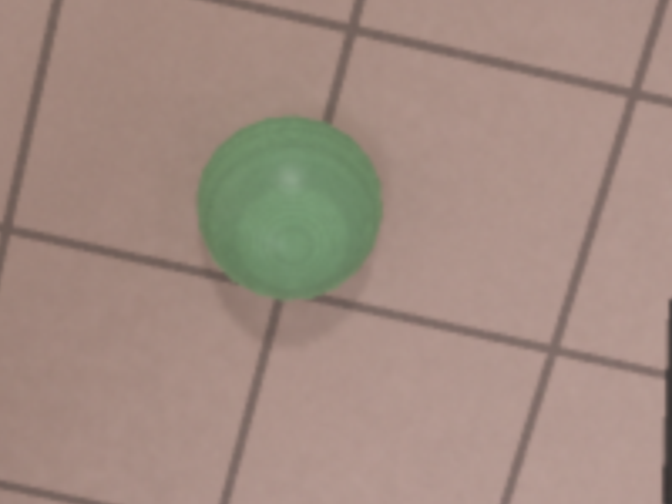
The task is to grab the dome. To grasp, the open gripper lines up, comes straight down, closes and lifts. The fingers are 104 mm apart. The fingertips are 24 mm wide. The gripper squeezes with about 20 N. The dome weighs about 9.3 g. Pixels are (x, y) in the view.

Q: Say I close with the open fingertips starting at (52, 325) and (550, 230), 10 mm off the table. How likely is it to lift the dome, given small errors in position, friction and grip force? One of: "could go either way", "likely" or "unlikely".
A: could go either way
